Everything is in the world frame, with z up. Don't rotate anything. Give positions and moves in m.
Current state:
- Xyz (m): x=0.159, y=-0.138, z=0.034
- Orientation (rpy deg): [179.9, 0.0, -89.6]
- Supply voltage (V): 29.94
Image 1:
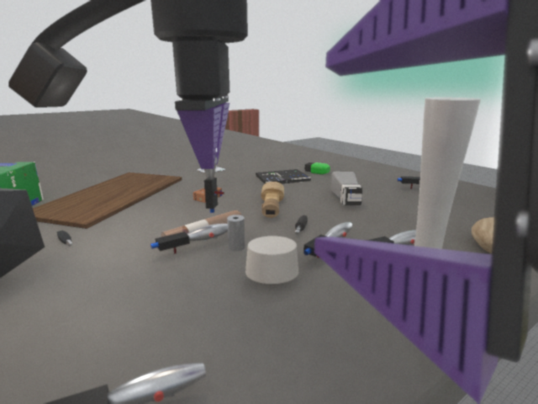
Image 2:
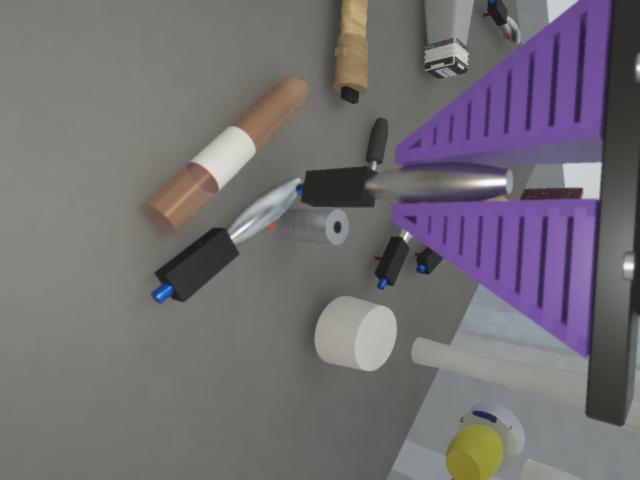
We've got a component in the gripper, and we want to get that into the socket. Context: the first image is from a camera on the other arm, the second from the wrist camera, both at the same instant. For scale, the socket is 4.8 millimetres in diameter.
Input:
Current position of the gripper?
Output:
x=0.159, y=-0.138, z=0.034
